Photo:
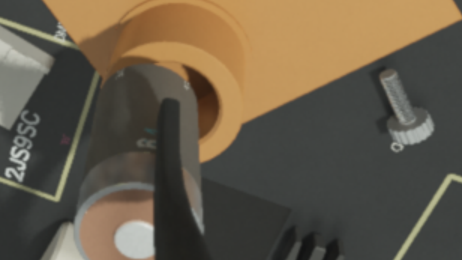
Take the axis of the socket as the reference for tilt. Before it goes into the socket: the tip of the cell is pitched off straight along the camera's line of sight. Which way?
Away from the lens

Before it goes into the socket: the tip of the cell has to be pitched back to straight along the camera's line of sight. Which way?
Toward the lens

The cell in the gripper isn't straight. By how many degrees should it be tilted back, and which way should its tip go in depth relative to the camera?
2°, tip toward the camera

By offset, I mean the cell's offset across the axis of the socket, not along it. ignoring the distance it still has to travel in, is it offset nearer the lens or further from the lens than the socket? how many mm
nearer the lens, 3.9 mm

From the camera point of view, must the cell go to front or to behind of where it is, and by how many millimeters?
To behind, 3.9 mm

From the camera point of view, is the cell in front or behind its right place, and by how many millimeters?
In front, 3.9 mm

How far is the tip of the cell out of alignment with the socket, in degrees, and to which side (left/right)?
6 degrees, left

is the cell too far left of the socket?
yes

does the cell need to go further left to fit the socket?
no

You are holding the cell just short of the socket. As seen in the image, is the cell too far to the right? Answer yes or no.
No
